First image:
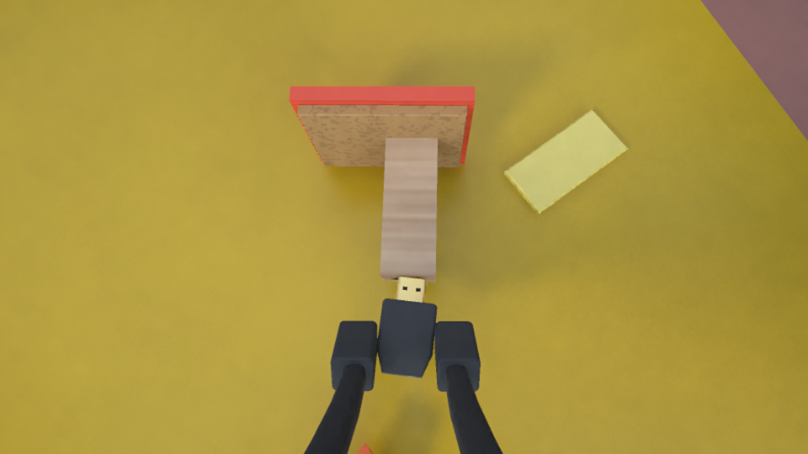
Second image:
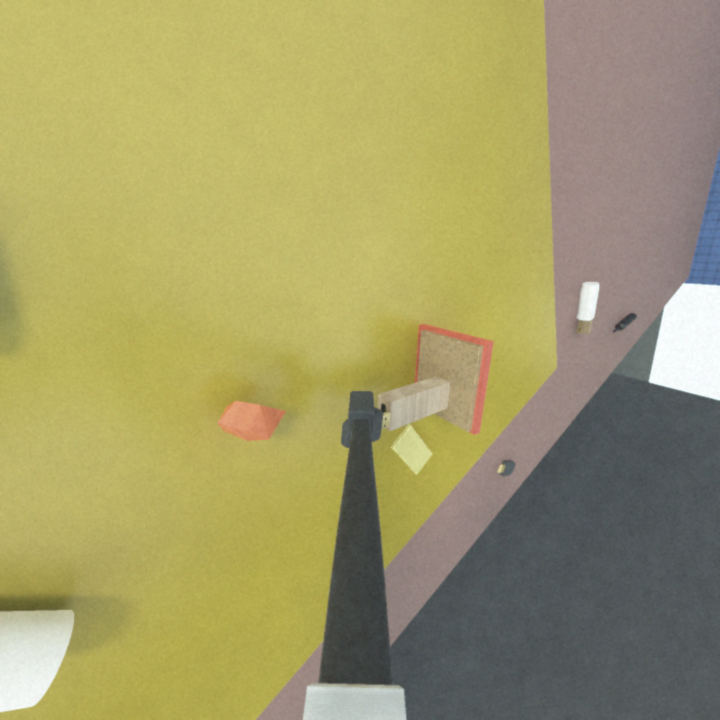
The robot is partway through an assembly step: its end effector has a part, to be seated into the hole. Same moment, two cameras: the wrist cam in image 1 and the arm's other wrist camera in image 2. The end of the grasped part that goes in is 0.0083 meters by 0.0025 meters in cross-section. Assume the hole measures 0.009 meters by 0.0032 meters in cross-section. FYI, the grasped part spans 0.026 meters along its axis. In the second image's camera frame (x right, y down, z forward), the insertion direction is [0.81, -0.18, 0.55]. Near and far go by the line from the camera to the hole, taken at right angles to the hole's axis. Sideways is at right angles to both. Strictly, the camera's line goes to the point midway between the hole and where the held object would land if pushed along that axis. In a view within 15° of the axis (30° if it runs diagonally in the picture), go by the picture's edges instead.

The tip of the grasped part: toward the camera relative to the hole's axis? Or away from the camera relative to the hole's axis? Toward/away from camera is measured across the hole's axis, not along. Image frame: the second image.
Toward
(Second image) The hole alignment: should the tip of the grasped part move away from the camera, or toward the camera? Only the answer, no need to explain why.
Away
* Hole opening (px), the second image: [383, 412]
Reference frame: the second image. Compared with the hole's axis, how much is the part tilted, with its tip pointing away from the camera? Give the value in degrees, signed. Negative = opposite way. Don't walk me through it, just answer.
+7.4
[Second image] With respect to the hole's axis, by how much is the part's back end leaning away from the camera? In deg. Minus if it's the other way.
-7.4
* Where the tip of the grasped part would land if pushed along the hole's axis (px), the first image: [413, 276]
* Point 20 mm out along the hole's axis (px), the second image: [349, 425]
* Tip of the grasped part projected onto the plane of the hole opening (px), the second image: [389, 419]
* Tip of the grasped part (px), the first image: [412, 278]
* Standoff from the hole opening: 1 mm
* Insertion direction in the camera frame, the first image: [0.03, -0.97, 0.25]
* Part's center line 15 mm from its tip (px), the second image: [364, 427]
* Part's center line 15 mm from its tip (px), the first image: [406, 332]
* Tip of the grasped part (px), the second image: [388, 419]
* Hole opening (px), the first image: [408, 279]
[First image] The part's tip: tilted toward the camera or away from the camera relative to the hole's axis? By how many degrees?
5.5 degrees away
